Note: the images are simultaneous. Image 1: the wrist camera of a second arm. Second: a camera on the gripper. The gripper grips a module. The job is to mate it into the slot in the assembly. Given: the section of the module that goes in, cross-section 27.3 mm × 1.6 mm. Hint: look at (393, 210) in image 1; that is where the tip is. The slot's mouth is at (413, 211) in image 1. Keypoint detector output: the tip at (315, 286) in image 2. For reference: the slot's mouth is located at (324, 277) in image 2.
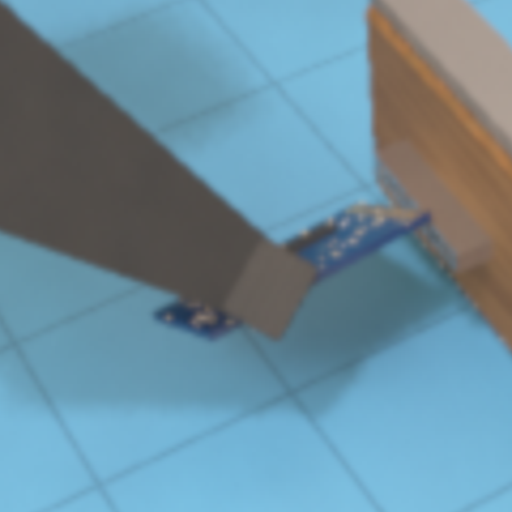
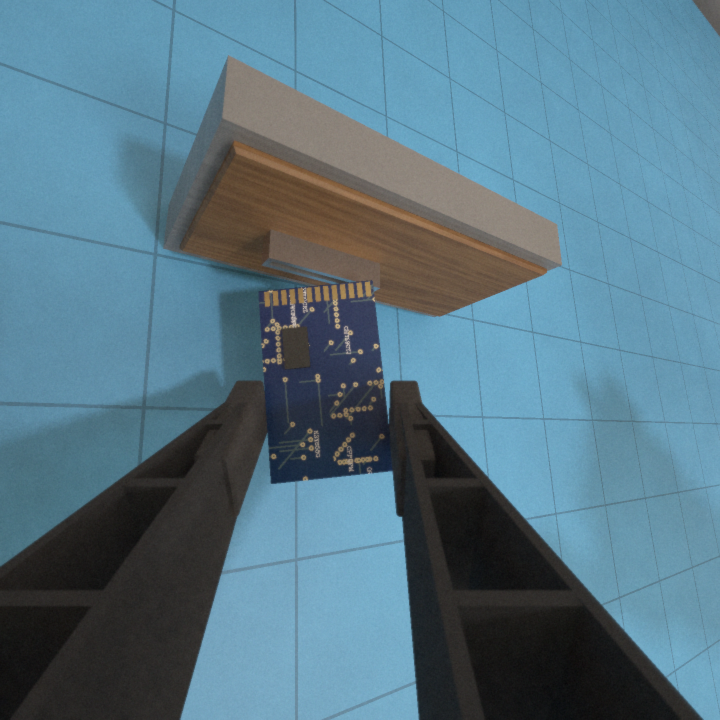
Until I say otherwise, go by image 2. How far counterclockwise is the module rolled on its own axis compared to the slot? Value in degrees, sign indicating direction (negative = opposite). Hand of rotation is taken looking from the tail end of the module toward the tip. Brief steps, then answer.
Across its tip, its midline runs from (258, 292) to (372, 280)
Matched to the slot, that would run from (261, 280) to (362, 292)
So it's rolled about 34° counterclockwise
Answer: 34
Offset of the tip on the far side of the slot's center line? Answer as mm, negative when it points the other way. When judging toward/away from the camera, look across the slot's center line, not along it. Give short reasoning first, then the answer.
Image 2: tip at (315, 286), slot at (324, 277)
Image 1: tip at (393, 210), slot at (413, 211)
Let g be the gap along the axis, d the offset away from image 2's camera, and s the offset to the right in image 2
s ≈ -2.0 mm
In image 2 it looks 2.2 mm out along the axis: 0.91 g + 0.42 d = 2.2
In image 1 it looks -1.6 mm across the axis (down is positive): 0.94 d + 0.35 s = -1.6
Solving: g = 2.9 mm, d = -1.0 mm
Answer: -1.0
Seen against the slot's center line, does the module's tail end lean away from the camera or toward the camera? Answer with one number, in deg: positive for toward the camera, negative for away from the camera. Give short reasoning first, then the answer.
Tip at (315, 286)
30 mm back along its center line: (327, 411)
If it were straight, that would be at (312, 411)
The difference has a component of 1.1 px away from the camera
At about 0.56 px/mm, that's 1.1 / 0.56 = 2.0 mm
Its tail end leans asin(2.0 / 30) = 4° that way, so its tip points toward the camera
Answer: -4
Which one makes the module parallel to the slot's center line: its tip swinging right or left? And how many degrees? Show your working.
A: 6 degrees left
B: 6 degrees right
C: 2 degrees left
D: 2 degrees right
Tip at (315, 286)
30 mm back along its center line: (327, 411)
If it were straight, that would be at (312, 411)
The difference has a component of 14.9 px right
At about 4.46 px/mm, that's 14.9 / 4.46 = 3.3 mm
Its tail end leans asin(3.3 / 30) = 6° that way, so its tip points left
Answer: B
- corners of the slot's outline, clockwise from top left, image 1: (376, 161), (453, 255), (453, 263), (376, 169)
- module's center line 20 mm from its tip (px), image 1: (300, 261)
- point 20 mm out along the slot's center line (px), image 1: (313, 253)
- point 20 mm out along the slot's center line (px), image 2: (322, 356)
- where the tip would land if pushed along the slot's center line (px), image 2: (316, 275)
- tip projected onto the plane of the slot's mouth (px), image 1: (408, 204)
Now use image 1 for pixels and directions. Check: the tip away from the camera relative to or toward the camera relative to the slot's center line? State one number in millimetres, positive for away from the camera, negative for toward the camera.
1.5
